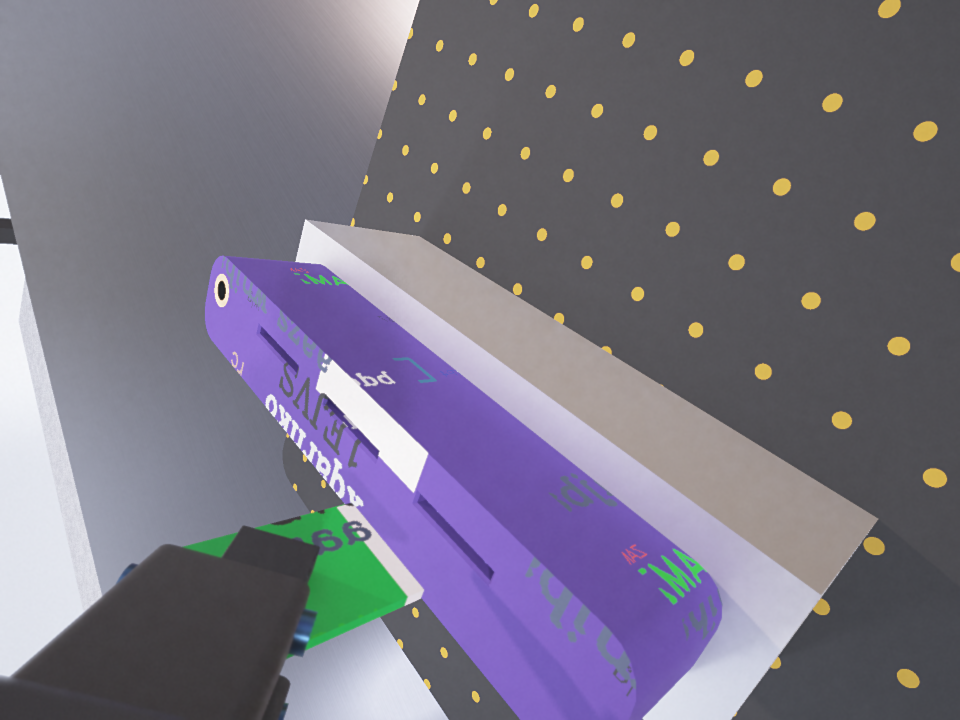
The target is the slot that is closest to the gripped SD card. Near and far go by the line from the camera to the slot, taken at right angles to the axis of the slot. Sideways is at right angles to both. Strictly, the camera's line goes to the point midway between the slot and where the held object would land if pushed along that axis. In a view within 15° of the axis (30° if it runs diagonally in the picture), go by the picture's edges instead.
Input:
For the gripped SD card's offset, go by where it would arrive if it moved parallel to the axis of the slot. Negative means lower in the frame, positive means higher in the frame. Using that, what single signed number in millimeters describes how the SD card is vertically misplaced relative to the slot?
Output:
+2.1 mm

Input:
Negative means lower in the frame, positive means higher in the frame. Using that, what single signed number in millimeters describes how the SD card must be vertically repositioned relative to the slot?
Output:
-2.1 mm

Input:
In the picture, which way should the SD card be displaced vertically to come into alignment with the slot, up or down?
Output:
Down
